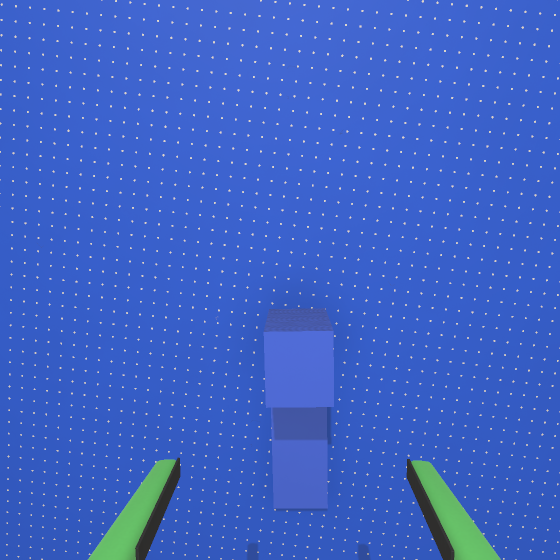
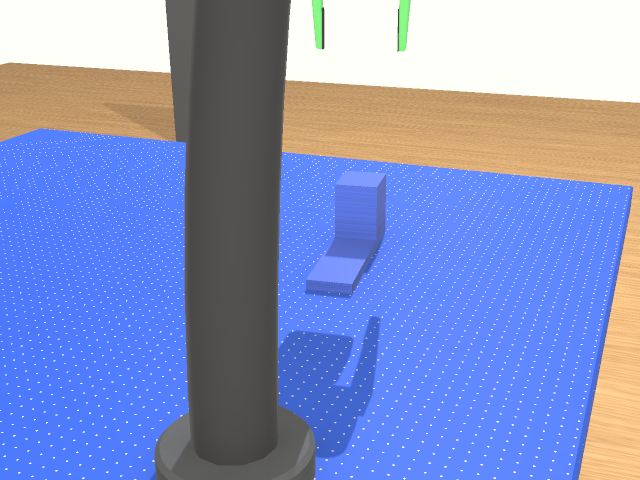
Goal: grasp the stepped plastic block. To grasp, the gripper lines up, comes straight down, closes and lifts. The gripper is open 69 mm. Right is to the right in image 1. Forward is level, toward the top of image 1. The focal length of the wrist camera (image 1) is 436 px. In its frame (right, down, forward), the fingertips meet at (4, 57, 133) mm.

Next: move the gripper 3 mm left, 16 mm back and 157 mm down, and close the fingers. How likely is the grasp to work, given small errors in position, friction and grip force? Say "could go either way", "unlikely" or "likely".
likely

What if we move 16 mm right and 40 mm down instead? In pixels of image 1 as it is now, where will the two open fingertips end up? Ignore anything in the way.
(247, 409) and (422, 410)

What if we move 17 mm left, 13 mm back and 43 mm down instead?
(166, 435) and (335, 435)
